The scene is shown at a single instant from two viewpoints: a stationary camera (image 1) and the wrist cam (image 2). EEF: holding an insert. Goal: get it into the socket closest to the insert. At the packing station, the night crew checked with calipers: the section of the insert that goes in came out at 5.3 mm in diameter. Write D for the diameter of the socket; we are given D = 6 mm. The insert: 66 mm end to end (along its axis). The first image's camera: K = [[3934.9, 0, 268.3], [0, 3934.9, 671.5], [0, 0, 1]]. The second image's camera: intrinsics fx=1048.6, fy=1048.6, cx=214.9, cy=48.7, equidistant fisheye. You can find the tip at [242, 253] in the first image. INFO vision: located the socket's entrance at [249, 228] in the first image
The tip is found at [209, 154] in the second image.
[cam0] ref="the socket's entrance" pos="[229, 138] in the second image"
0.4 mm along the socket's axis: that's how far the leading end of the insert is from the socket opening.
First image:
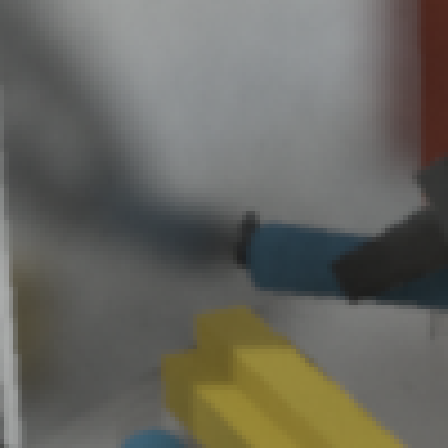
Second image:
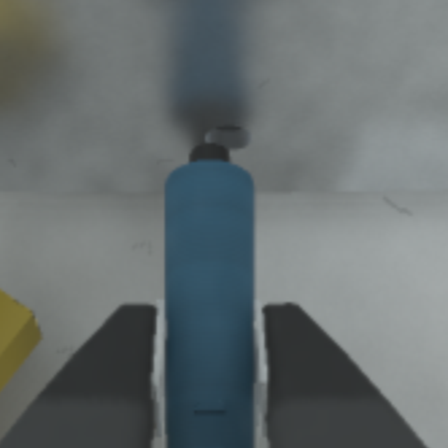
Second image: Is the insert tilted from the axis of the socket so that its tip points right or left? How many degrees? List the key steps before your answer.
Tip at [209, 154]
30 mm back along its center line: [210, 367]
If it were straight, that would be at [210, 375]
The difference has a component of 0.4 px left
At about 8.69 px/mm, that's 0.4 / 8.69 = 0.0 mm
Its tail end leans asin(0.0 / 30) = 0° that way
So: 0°
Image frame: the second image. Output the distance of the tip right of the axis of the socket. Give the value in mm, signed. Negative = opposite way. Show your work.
Tip at [209, 154], socket at [229, 138]
Gap along the axis ≈ 0.4 mm
Pushed straight in, it lands at [209, 152]
Its miss has a component of 19.6 px left
Scale that way ≈ 7.78 px/mm
Offset = 19.6 / 7.78 = 2.5 mm
So: -2.5
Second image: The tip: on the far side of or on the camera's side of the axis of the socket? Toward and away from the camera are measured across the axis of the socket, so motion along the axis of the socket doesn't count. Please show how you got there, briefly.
The second image: tip at [209, 154], socket at [229, 138]
The first image: tip at [242, 253], socket at [249, 228]
Let g be the gap along the axis, d the offset away from the second image's camera, and s the offset to the right in the second image
s ≈ -2.5 mm
In the second image it looks 2.0 mm out along the axis: 0.85 g + 0.52 d + 0.01 s = 2.0
In the first image it looks 4.1 mm across the axis (down is positive): 0.9 d - 0.44 s = 4.1
Solving: g = 0.3 mm, d = 3.3 mm
So: Far side
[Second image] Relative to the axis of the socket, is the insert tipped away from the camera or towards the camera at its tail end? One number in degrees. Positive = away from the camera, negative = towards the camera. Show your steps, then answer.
Tip at [209, 154]
30 mm back along its center line: [210, 367]
If it were straight, that would be at [210, 375]
The difference has a component of 7.0 px towards the camera
At about 2.74 px/mm, that's 7.0 / 2.74 = 2.6 mm
Its tail end leans asin(2.6 / 30) = 5° that way, so its tip points away from the camera
So: -5
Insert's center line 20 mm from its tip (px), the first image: [345, 266]
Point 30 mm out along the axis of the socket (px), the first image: [404, 262]
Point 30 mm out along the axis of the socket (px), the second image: [232, 362]
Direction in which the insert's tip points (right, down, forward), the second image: [0.00, -0.75, 0.66]
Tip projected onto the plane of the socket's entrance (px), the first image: [241, 252]
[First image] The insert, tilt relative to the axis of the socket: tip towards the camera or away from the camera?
Away
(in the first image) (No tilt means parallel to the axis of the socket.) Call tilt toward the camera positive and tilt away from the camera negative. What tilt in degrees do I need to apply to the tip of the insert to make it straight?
+2°
